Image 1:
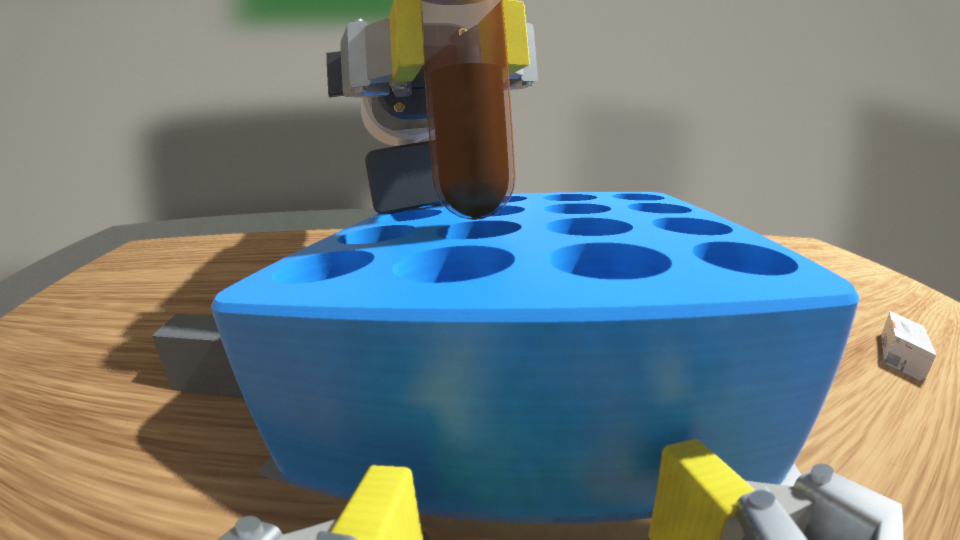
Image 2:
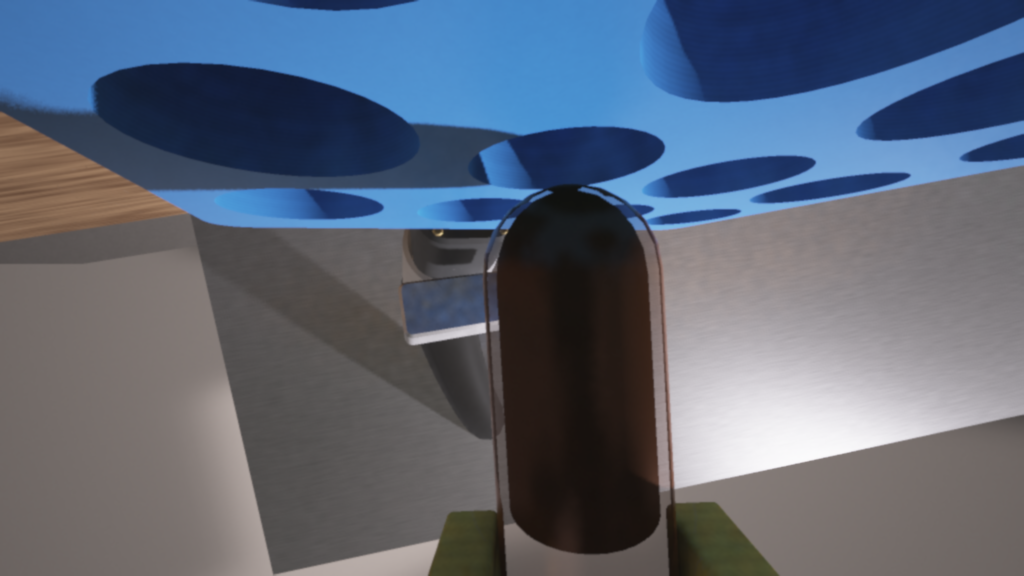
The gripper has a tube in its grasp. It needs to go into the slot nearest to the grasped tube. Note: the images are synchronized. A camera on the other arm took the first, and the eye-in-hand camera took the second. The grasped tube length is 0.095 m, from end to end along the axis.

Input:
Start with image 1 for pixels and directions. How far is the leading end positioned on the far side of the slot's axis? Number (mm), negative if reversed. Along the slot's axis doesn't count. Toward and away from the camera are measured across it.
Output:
0.2
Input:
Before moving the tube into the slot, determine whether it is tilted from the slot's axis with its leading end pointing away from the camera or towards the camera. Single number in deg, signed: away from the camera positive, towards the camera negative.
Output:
0
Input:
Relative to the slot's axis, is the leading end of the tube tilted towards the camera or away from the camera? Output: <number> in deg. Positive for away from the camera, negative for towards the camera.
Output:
0
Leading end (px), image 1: [477, 218]
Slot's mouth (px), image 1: [477, 228]
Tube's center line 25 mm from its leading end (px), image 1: [471, 147]
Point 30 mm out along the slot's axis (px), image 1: [471, 144]
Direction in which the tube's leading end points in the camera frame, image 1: [0.07, 0.95, 0.31]
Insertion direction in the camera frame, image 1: [0.07, 0.95, 0.31]
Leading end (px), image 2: [564, 188]
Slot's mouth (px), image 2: [562, 165]
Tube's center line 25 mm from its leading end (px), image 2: [573, 339]
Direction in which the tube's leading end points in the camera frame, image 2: [-0.06, -1.00, -0.02]
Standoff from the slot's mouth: 3.8 mm
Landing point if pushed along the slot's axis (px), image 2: [563, 165]
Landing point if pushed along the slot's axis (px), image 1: [477, 228]
